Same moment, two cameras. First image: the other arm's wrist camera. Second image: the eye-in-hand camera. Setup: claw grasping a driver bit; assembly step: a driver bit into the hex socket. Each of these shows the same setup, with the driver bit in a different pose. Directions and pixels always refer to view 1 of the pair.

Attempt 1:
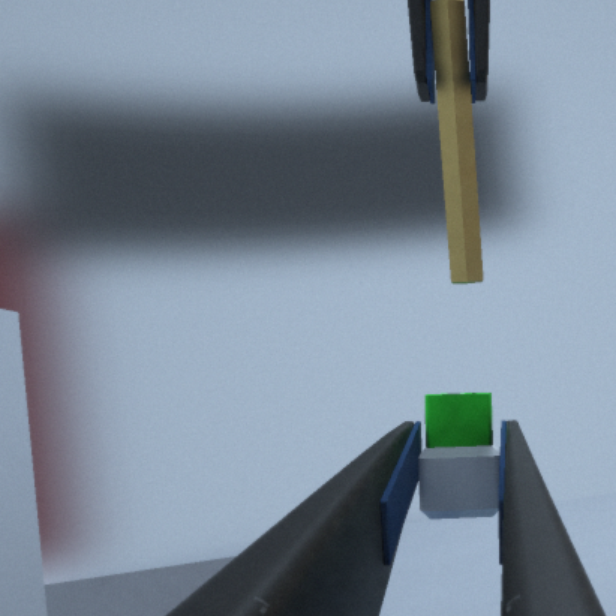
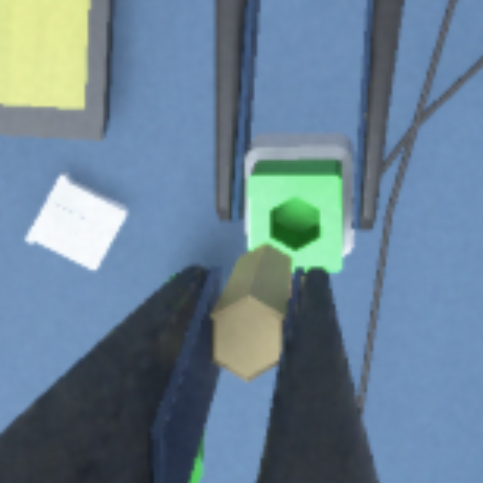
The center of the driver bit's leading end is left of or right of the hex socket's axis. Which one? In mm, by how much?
right, 2.5 mm
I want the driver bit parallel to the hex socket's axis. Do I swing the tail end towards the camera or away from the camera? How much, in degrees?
away, 11.2°
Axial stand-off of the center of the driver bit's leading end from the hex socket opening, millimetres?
22.8 mm

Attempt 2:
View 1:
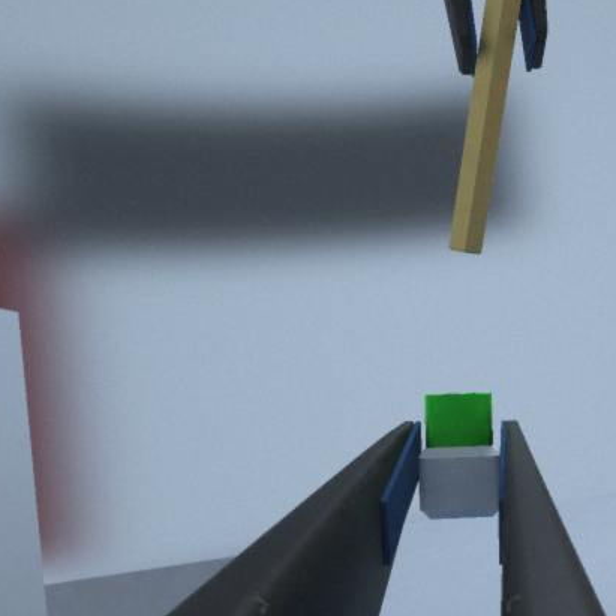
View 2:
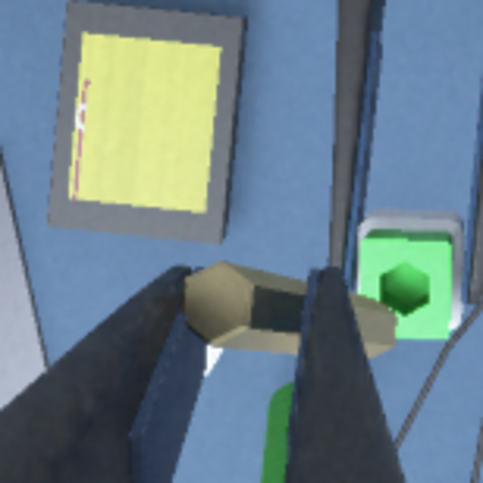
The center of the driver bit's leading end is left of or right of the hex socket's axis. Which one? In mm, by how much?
right, 2.3 mm
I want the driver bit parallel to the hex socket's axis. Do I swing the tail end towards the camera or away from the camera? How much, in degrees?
away, 14.5°
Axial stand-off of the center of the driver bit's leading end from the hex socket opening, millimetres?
29.2 mm

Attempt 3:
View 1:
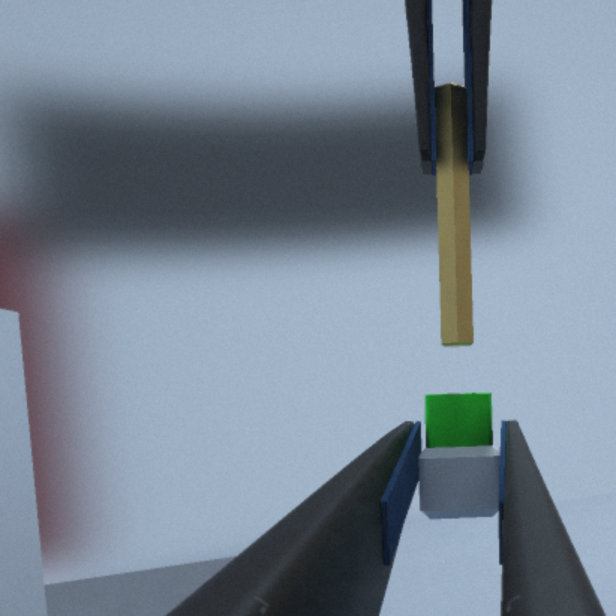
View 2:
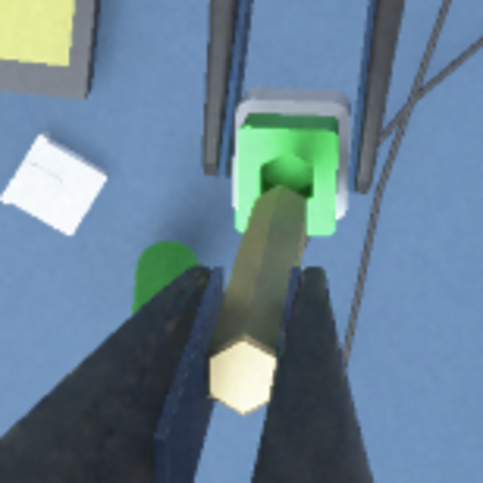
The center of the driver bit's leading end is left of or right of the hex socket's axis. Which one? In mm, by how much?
right, 0.1 mm
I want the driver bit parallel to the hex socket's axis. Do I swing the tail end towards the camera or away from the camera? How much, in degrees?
0.0°
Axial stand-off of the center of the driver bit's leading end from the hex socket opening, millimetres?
9.9 mm

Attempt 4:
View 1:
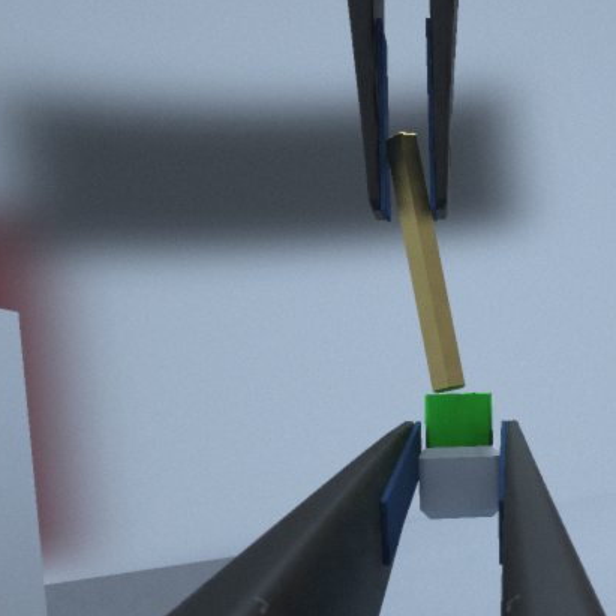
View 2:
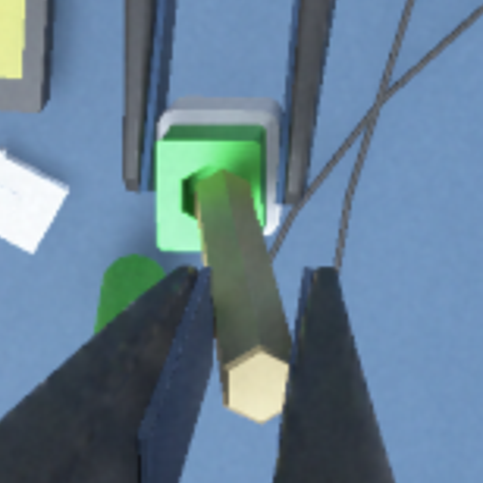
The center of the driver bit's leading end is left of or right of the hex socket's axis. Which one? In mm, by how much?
left, 1.8 mm
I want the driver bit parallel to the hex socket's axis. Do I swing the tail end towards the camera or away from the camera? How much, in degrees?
towards, 3.6°
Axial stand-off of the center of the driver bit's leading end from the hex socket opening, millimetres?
0.7 mm

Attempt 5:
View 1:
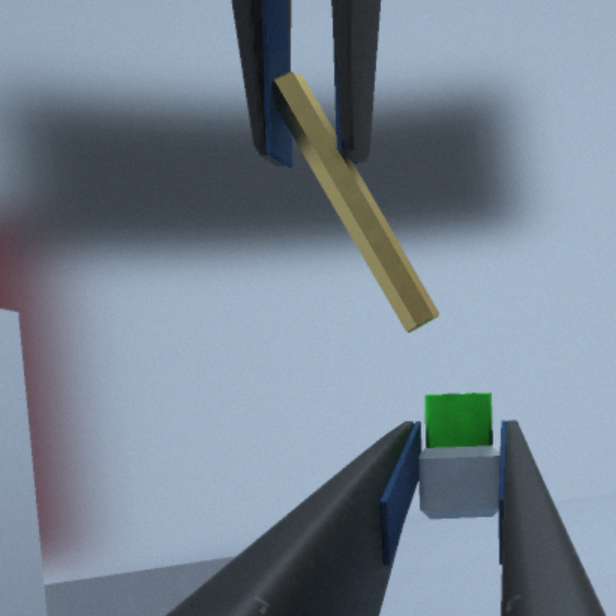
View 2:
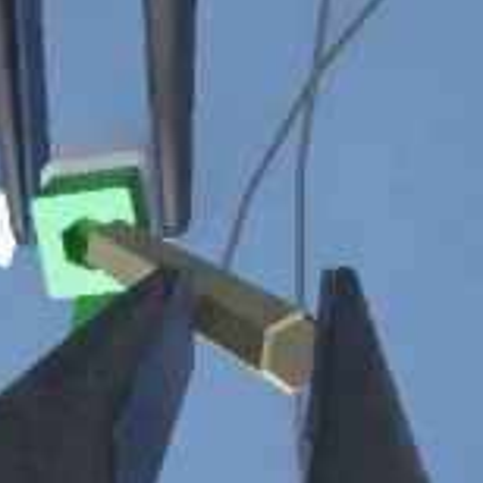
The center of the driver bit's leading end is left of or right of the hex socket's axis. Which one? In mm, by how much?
left, 6.5 mm
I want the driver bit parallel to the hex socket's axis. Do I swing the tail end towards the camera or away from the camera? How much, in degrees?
away, 4.0°
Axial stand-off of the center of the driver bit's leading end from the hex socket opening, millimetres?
14.0 mm
